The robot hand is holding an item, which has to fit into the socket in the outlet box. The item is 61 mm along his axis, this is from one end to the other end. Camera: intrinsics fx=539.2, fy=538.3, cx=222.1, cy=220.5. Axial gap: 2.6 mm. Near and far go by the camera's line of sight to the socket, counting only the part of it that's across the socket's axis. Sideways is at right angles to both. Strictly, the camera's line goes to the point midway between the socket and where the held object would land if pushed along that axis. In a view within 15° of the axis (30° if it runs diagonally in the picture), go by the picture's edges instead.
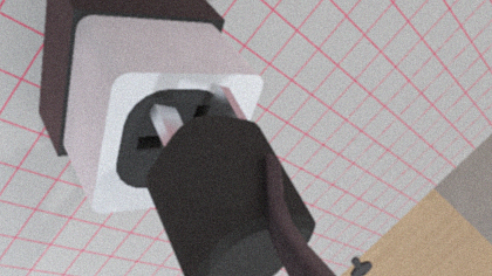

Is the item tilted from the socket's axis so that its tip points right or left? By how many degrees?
right, 6°
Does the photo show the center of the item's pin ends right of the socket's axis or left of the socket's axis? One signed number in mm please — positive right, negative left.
8.5
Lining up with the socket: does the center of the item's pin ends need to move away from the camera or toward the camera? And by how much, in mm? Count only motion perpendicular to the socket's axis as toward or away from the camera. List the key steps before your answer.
Tip at (180, 112), socket at (170, 141)
Gap along the axis ≈ 2.6 mm
Pushed straight in, it lands at (177, 108)
Its miss has a component of 23.4 px toward the camera
Scale that way ≈ 2.12 px/mm
Offset = 23.4 / 2.12 = 11.0 mm
Answer: away, 11.0 mm
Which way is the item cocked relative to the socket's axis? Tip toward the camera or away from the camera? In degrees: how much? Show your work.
Tip at (180, 112)
50 mm back along its center line: (240, 232)
If it were straight, that would be at (251, 213)
The difference has a component of 11.1 px away from the camera
At about 1.92 px/mm, that's 11.1 / 1.92 = 5.8 mm
Its tail end leans asin(5.8 / 50) = 7° that way, so its tip points toward the camera
Answer: toward, 7°
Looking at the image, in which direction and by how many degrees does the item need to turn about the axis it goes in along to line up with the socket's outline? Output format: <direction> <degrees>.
counterclockwise 12
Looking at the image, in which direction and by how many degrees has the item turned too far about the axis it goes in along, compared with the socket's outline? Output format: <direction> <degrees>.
clockwise 12
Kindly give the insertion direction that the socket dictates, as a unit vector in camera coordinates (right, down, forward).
[-0.44, -0.69, 0.57]
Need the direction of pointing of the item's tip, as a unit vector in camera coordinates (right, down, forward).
[-0.39, -0.79, 0.47]
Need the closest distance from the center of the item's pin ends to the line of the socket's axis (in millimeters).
13.9 mm
